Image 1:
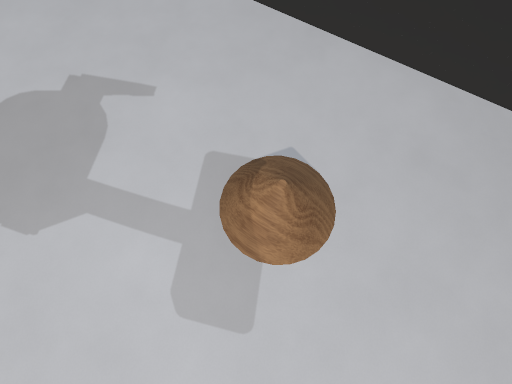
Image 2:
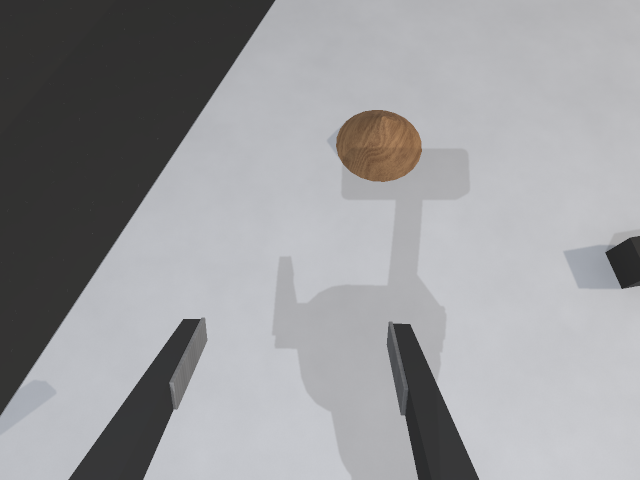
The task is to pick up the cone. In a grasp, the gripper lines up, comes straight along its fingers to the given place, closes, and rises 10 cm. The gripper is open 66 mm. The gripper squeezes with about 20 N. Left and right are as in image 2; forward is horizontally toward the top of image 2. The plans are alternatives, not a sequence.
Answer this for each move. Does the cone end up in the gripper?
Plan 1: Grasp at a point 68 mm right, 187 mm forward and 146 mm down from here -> No
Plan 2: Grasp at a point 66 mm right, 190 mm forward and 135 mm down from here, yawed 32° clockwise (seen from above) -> No
